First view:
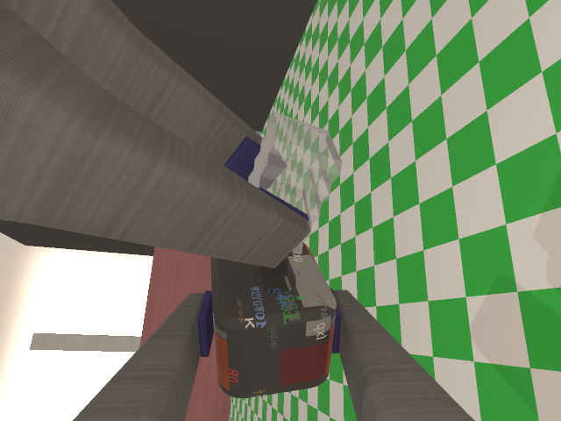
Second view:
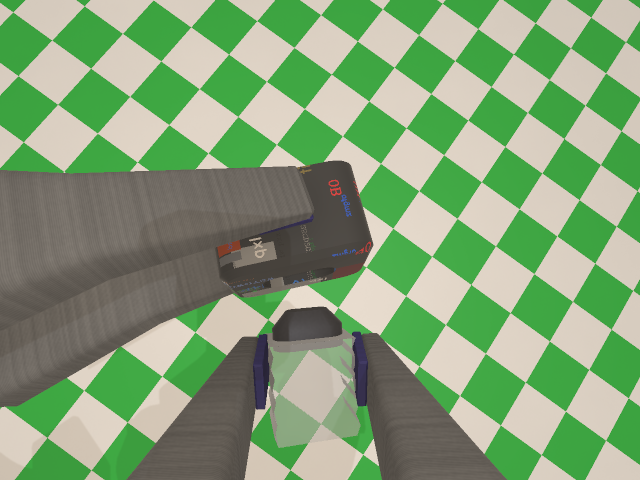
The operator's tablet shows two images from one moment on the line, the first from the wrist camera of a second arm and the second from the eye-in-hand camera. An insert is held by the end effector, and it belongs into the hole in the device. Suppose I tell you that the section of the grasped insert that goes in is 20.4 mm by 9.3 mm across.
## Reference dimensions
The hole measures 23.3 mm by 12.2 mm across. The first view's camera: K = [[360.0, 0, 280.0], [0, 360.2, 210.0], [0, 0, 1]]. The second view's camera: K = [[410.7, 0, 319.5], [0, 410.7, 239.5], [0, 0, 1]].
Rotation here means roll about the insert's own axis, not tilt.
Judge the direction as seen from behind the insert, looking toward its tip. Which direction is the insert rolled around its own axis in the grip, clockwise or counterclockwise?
clockwise
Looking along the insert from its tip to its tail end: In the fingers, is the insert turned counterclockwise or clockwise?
counterclockwise
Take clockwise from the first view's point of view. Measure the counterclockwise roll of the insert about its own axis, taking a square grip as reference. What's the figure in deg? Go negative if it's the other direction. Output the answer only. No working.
-9.9
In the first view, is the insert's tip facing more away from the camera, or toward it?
away
